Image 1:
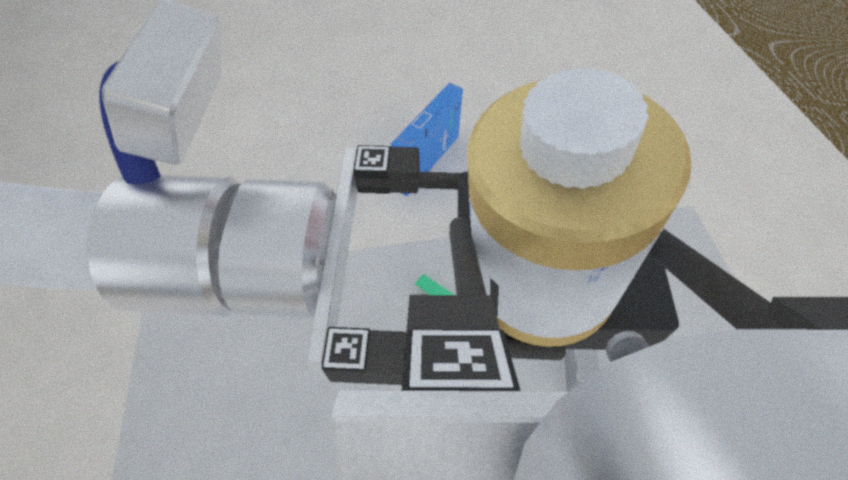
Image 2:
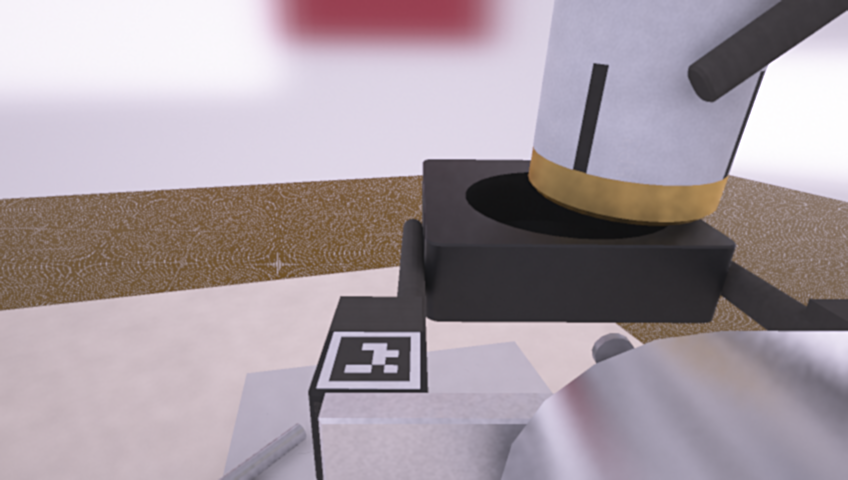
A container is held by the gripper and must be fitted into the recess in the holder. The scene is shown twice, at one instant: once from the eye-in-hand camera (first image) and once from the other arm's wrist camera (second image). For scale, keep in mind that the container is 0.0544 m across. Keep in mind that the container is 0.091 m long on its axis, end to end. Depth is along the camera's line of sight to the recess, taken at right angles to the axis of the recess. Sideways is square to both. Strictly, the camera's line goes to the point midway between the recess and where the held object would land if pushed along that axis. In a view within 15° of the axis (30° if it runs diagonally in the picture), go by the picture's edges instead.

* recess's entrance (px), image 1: [539, 250]
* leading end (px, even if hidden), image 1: [543, 281]
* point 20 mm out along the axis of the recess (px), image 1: [547, 224]
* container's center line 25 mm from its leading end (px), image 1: [550, 250]
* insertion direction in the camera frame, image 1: [0.07, 0.53, 0.85]
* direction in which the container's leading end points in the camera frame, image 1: [0.12, 0.51, 0.85]
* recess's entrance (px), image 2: [563, 199]
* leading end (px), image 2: [616, 190]
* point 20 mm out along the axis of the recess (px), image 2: [573, 135]
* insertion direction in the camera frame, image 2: [-0.01, 0.91, 0.41]
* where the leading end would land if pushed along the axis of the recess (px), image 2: [614, 199]
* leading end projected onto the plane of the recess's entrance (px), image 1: [542, 284]

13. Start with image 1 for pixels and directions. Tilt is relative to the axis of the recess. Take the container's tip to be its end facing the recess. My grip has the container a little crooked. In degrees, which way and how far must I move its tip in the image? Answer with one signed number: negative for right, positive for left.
2°

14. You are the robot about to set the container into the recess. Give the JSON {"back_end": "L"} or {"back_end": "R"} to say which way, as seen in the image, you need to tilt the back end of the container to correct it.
{"back_end": "R"}

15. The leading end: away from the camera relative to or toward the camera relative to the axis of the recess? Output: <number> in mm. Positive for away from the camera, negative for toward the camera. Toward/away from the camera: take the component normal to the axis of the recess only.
-15

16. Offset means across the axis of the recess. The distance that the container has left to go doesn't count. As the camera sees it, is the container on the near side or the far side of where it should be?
the near side

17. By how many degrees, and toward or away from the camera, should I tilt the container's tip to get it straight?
2 degrees, toward the camera.

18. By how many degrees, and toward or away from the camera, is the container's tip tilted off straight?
2 degrees, away from the camera.

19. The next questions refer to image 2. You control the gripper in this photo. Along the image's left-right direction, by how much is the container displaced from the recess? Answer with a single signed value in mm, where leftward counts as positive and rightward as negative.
-15 mm
